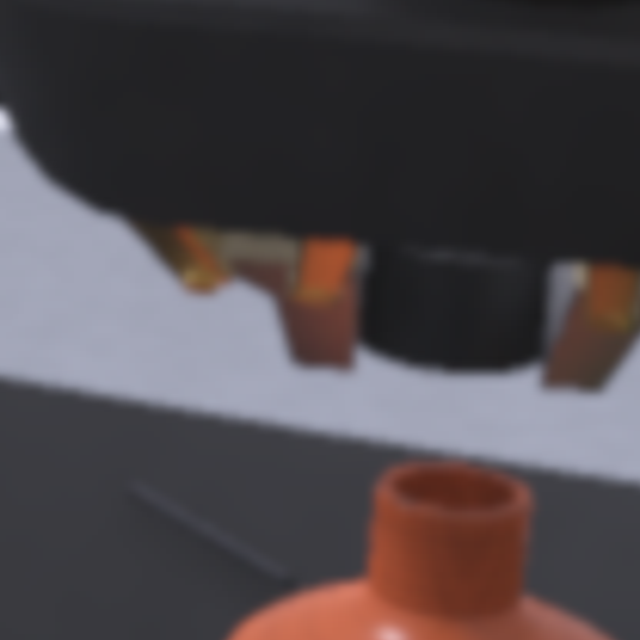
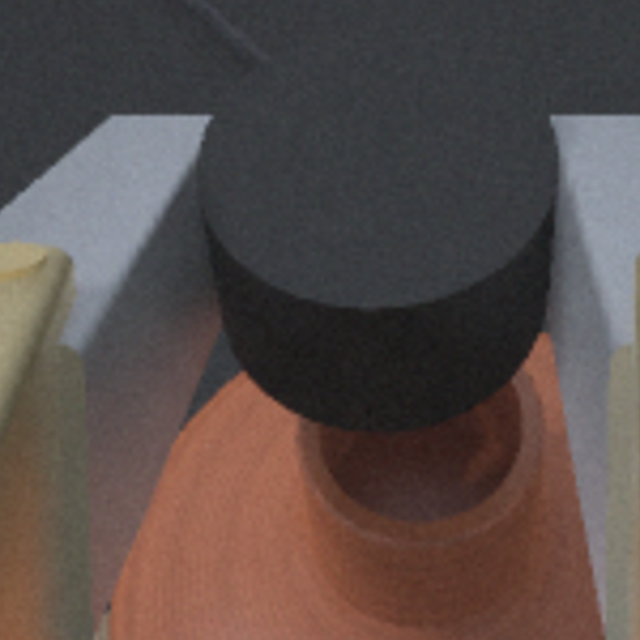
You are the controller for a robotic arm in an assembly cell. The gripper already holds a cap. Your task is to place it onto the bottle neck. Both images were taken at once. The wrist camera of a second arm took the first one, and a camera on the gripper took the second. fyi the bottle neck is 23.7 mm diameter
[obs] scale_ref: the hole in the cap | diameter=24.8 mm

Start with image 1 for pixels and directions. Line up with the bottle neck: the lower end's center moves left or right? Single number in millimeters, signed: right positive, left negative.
2.7
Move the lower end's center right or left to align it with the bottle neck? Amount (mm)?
Right, 2.7 mm
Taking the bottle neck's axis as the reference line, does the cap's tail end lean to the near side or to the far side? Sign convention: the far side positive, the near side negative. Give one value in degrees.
0
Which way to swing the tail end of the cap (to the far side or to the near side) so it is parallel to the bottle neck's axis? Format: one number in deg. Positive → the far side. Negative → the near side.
0
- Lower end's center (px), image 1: (450, 349)
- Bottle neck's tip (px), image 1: (454, 488)
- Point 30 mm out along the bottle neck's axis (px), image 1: (474, 297)
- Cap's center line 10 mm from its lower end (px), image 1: (456, 284)
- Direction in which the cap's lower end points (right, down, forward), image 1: [-0.09, 0.97, 0.21]
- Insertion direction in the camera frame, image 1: [-0.09, 0.97, 0.21]
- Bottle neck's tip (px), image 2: (420, 421)
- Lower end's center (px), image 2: (385, 283)
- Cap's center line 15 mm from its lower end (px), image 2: (379, 167)
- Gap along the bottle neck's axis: 21.7 mm
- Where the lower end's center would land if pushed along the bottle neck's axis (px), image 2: (391, 419)
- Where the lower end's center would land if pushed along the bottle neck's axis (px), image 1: (437, 486)
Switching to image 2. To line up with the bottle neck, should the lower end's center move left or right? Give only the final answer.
Right
